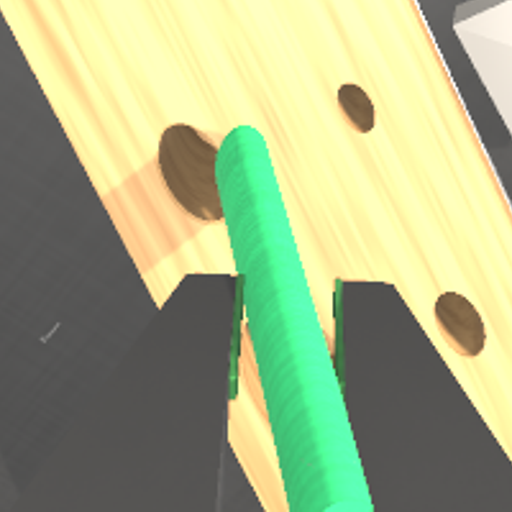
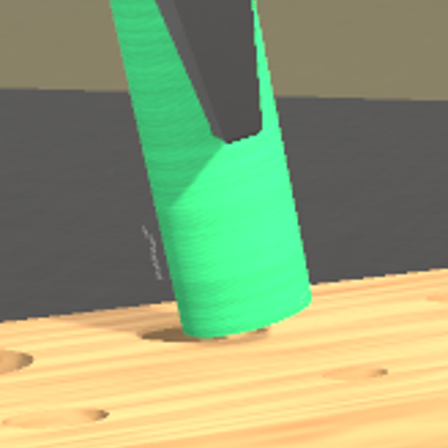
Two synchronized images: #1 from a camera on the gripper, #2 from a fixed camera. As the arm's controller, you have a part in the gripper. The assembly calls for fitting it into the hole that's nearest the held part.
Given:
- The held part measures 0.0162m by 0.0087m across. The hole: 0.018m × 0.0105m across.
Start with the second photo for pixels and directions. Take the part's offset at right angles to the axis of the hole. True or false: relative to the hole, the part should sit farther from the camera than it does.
True

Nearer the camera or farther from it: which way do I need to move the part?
Farther from it.

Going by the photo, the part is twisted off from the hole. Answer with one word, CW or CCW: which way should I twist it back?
CCW

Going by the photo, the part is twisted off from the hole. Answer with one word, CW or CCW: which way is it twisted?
CW

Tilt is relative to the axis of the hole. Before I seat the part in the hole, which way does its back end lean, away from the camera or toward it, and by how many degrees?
Toward the camera, by 17 degrees.

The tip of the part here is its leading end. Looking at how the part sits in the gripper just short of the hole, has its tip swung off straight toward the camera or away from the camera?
Its tip has swung 17° away from the camera.

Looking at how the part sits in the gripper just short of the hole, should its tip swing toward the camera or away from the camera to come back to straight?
Its tip should swing 17° toward the camera.

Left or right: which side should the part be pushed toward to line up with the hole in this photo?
left

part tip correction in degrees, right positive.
-12

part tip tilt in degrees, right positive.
12

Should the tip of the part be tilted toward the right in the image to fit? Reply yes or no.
no
